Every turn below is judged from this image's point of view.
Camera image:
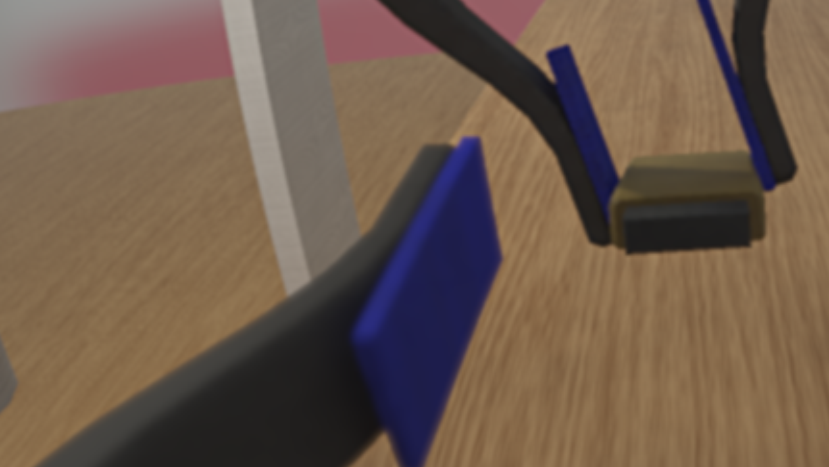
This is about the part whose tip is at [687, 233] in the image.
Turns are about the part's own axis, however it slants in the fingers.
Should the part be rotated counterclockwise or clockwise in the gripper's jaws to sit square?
Counterclockwise
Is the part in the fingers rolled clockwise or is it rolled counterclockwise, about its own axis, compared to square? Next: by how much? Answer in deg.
Clockwise, 16°
